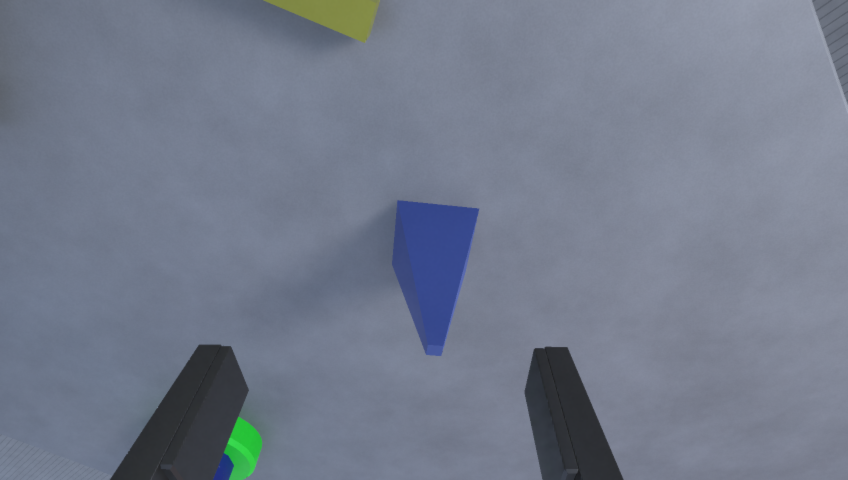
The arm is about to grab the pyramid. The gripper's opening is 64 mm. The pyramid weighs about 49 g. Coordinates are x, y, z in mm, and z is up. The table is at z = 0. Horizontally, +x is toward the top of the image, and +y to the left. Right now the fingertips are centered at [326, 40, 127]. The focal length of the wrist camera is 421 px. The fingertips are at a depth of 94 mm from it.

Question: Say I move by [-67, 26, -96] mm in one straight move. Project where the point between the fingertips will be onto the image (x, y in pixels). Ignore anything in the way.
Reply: [356, 294]

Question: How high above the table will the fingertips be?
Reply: 31 mm

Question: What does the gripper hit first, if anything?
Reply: The pyramid

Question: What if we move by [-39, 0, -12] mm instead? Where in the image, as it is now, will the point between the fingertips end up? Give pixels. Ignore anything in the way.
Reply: [394, 417]

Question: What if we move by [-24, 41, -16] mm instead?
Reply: [252, 374]
